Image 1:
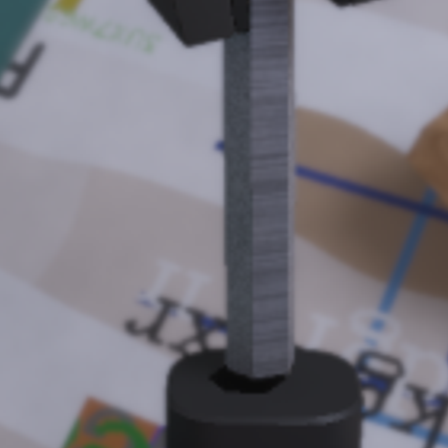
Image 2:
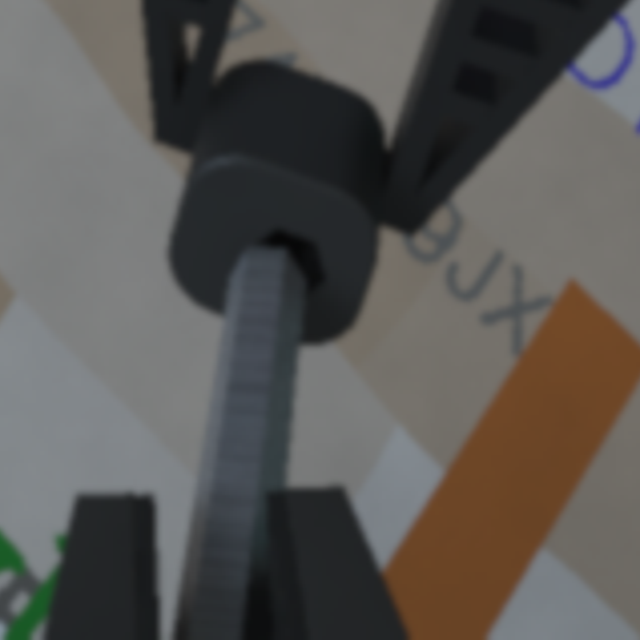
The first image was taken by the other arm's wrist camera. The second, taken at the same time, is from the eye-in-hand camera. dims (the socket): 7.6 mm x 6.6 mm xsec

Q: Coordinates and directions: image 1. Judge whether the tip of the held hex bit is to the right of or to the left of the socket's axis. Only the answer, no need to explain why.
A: Right
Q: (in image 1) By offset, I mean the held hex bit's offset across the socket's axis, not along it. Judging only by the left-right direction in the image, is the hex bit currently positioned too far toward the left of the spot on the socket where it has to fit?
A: No
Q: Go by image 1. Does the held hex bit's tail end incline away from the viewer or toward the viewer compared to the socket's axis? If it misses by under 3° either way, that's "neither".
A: neither
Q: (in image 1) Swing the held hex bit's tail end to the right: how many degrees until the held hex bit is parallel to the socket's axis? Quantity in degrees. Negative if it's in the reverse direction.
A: 1
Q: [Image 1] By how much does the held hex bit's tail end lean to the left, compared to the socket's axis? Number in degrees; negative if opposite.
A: 1
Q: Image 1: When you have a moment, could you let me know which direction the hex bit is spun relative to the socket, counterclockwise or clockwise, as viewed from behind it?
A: Counterclockwise
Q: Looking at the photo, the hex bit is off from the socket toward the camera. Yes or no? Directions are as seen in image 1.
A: No
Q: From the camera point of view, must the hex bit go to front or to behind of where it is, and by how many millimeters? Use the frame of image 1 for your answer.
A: To front, 1 mm
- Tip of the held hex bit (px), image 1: [260, 366]
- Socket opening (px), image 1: [246, 378]
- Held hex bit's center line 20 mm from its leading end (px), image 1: [259, 169]
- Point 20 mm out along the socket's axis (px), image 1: [249, 179]
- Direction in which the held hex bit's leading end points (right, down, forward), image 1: [0.01, 0.99, 0.15]
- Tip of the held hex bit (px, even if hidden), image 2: [268, 276]
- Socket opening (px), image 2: [286, 265]
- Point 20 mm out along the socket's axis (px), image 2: [262, 418]
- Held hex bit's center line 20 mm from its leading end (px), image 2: [248, 427]
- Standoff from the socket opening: 1 mm
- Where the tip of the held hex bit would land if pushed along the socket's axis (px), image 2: [269, 271]
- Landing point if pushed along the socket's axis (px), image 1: [260, 372]
